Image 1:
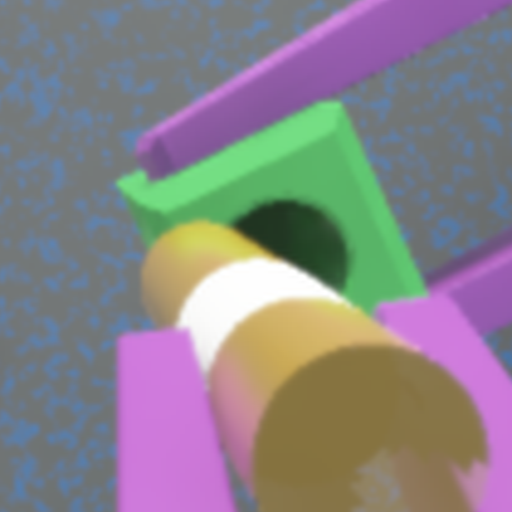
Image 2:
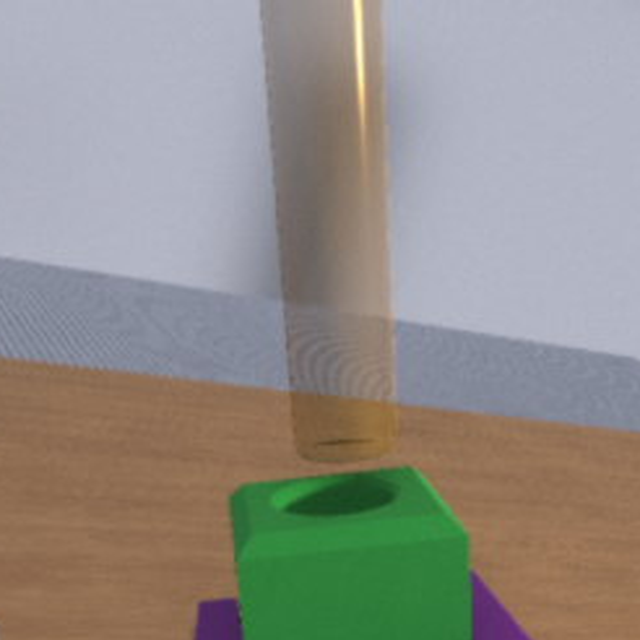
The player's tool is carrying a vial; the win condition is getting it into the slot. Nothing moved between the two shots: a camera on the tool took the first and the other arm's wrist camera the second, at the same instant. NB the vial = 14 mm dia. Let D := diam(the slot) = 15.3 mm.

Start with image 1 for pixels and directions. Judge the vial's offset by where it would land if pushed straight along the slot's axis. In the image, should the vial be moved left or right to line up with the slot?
Right

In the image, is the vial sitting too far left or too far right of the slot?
Left

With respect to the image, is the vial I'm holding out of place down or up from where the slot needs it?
down

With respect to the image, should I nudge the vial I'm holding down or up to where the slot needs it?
up

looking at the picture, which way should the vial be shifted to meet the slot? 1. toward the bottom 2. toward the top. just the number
2
